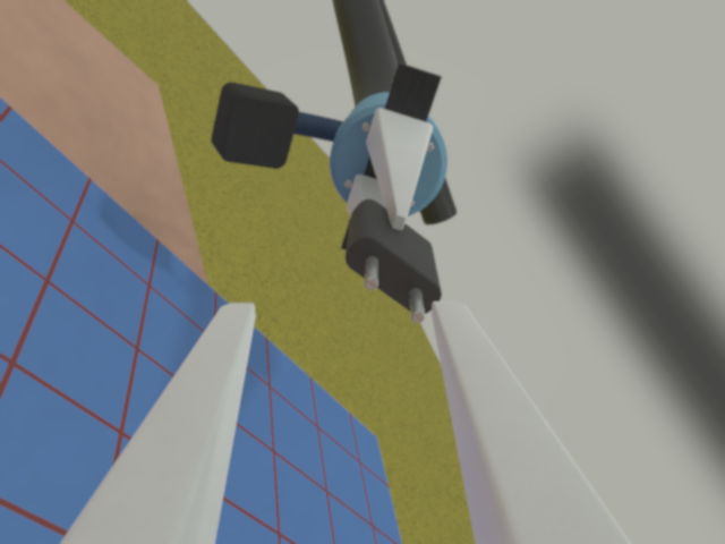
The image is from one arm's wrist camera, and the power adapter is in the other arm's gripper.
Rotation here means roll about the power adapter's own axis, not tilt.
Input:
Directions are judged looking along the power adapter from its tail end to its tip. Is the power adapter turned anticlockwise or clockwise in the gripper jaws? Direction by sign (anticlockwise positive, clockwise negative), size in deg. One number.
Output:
21
